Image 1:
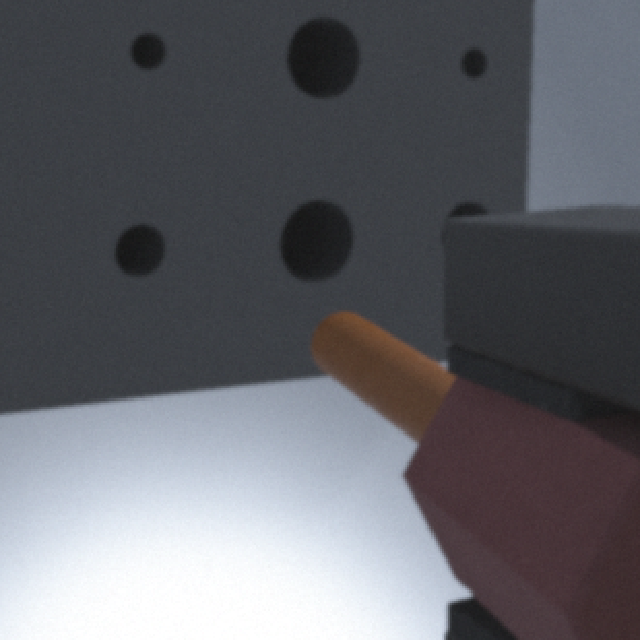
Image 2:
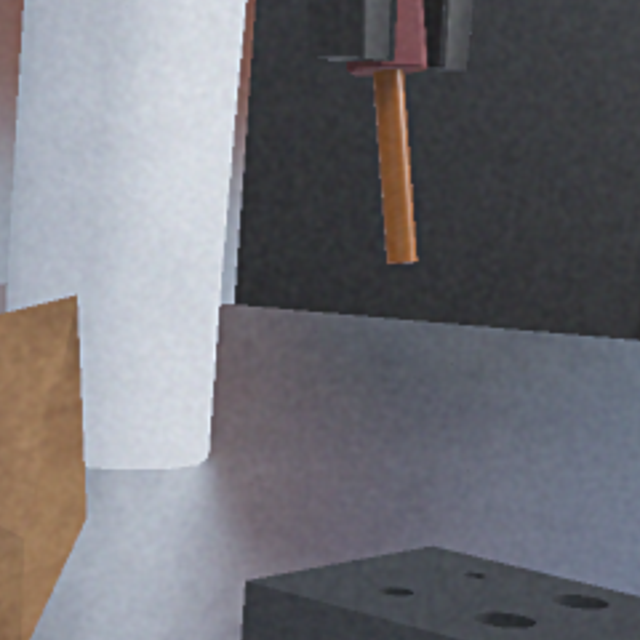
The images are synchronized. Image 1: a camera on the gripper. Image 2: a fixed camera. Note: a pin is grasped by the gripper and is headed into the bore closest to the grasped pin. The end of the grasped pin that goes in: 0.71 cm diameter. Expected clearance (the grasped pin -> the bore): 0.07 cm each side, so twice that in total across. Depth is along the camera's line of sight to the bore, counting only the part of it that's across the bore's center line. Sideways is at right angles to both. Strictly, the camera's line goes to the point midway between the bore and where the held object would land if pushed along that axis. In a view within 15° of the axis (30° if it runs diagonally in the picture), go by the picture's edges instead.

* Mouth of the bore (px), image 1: [140, 250]
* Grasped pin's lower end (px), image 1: [341, 343]
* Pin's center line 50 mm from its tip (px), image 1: [545, 483]
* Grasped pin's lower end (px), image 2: [401, 262]
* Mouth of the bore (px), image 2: [396, 591]
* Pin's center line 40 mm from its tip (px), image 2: [389, 90]
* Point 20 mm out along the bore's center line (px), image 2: [403, 510]
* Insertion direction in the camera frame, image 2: [-0.09, 0.98, 0.20]
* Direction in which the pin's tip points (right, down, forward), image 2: [0.07, 0.99, 0.10]
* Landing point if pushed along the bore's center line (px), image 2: [374, 585]
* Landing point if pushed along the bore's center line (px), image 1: [97, 251]
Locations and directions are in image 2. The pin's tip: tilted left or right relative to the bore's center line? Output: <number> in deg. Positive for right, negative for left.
9
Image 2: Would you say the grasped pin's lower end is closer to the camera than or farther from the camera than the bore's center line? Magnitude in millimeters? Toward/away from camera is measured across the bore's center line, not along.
Farther, 4.4 mm
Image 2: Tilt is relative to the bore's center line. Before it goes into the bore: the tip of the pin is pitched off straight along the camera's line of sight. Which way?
Toward the lens
